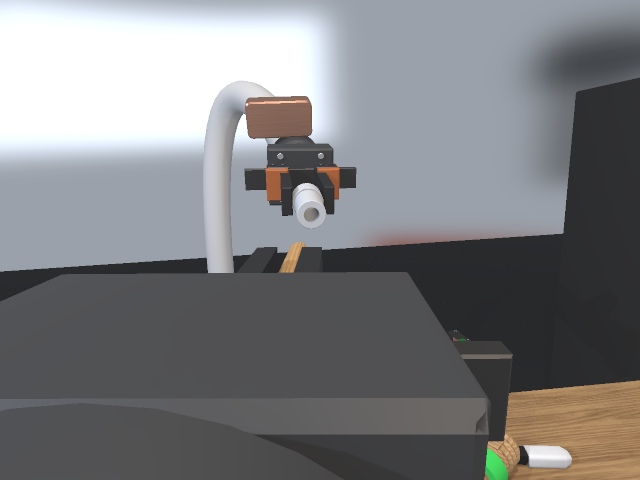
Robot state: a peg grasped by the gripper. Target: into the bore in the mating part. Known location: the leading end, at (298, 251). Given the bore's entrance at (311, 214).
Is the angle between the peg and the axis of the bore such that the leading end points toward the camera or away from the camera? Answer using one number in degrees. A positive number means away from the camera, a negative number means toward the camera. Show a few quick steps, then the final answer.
Leading end at (298, 251)
30 mm back along its center line: (292, 270)
If it were straight, that would be at (303, 280)
The difference has a component of 11.8 px toward the camera
At about 2.29 px/mm, that's 11.8 / 2.29 = 5.2 mm
Its rear end leans asin(5.2 / 30) = 10° that way, so its leading end points away from the camera
Final answer: 10
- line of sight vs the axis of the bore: 18 deg
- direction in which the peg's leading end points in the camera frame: [0.01, -0.21, 0.98]
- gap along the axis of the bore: 56.8 mm
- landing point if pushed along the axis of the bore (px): (293, 215)
